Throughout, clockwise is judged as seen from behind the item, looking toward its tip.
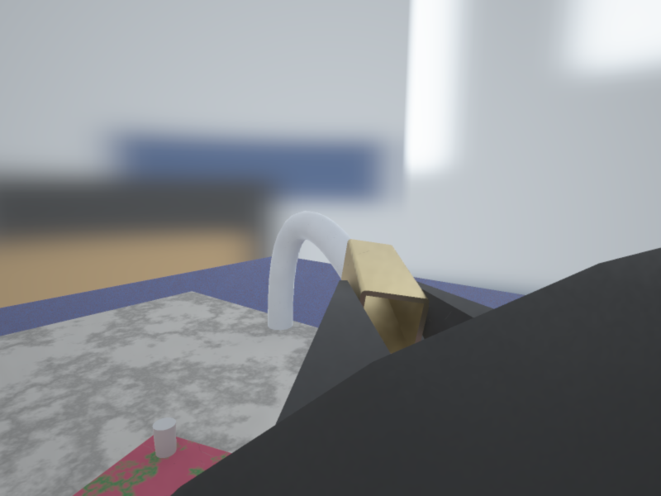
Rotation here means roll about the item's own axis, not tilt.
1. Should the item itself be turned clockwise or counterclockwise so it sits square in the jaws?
counterclockwise
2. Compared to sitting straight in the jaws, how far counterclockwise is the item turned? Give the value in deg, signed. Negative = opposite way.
-8
